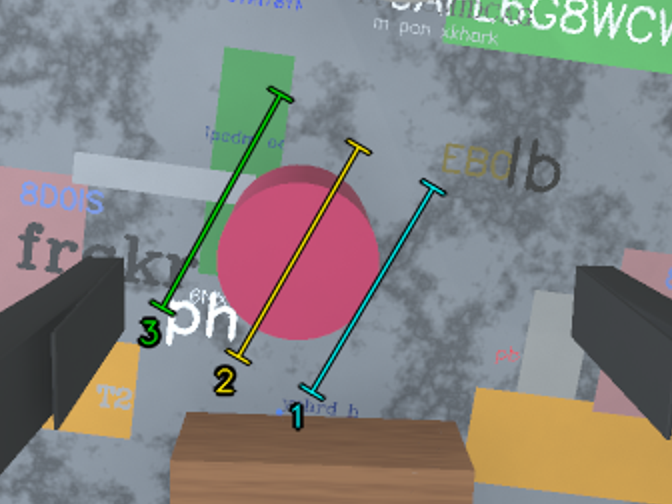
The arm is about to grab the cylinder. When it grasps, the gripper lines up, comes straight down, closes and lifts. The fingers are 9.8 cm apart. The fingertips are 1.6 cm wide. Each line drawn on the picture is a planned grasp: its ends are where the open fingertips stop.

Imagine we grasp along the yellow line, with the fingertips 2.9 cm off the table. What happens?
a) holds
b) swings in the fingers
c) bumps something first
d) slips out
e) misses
a
